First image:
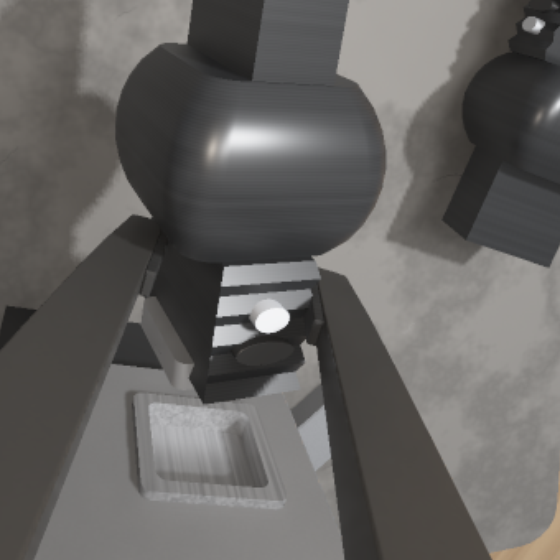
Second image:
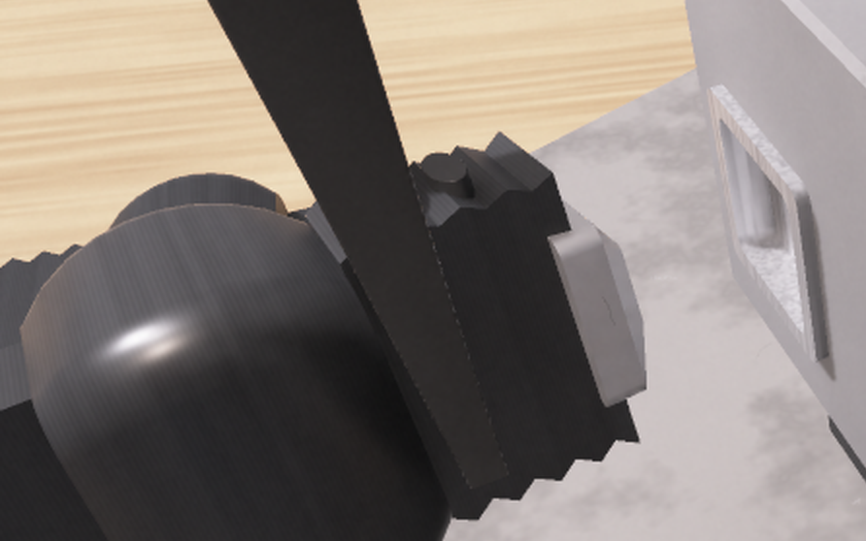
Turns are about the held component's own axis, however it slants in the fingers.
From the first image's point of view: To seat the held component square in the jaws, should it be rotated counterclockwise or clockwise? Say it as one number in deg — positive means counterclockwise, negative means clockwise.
-27
